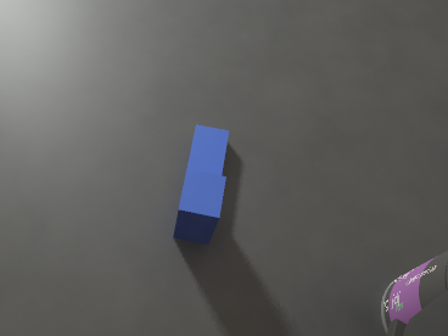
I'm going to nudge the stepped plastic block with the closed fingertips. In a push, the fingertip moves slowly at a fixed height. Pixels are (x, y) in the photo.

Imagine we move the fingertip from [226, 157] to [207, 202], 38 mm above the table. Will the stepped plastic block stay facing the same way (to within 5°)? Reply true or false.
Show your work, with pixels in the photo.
In the photo, it goes mostly down.
The center of mass is at [200, 192]. Projected to the push's height, it's at [203, 183].
The push's line passes right of the center of mass.
Pushing down, right of the center of mass, turns it clockwise.
Answer: false
